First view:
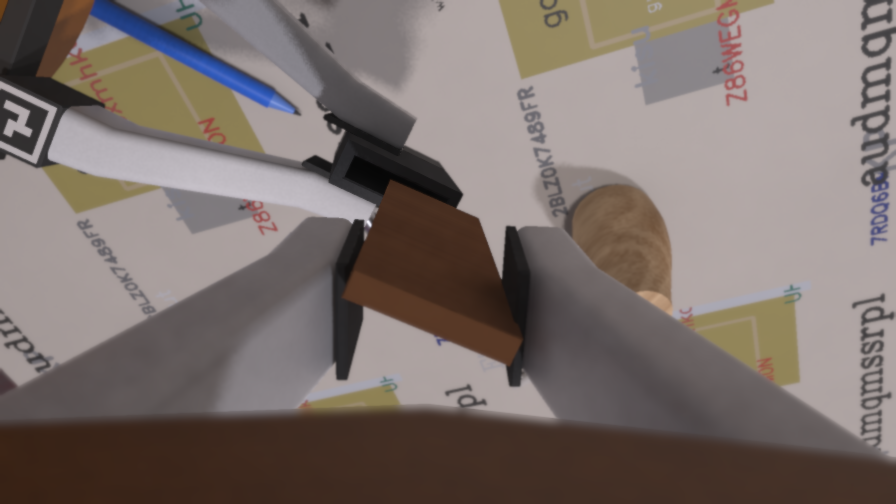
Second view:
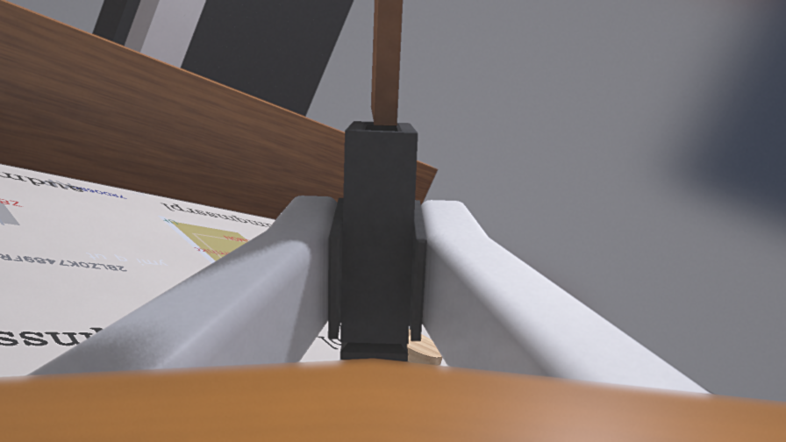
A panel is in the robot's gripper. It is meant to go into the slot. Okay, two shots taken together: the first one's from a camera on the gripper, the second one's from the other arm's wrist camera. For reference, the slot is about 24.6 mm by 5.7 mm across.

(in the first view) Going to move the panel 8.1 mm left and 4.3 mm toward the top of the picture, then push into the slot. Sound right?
No. Tilt the panel's tail end 6° right and 2° toward the bottom of the picture, pivoting on its tip. Roll it 3° clockwise, as seen from its tail end. Then make that move, and push it straight in.
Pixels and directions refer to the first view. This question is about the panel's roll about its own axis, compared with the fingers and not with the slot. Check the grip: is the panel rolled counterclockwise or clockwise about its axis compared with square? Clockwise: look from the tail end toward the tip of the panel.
Clockwise
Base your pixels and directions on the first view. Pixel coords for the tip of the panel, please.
[431, 206]
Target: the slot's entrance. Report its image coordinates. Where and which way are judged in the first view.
[396, 188]
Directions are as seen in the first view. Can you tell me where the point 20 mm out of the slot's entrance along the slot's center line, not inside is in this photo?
[401, 205]
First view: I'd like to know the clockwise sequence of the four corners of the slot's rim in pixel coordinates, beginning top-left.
[354, 155], [448, 199], [437, 220], [344, 177]
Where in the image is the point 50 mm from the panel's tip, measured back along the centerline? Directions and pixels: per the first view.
[432, 254]
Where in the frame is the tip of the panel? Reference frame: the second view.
[382, 116]
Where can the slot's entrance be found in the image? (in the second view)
[381, 126]
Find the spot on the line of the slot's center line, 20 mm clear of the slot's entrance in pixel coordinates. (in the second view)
[385, 8]
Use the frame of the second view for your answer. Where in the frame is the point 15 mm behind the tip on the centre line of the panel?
[385, 35]
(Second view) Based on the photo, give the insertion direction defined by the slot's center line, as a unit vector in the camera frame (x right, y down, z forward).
[-0.04, 0.98, 0.20]
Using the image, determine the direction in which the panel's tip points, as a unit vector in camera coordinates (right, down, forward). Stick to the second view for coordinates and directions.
[-0.04, 0.95, 0.30]
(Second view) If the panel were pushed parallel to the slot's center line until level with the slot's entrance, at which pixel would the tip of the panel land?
[382, 123]
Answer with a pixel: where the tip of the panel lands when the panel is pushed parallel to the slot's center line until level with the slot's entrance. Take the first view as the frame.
[431, 205]
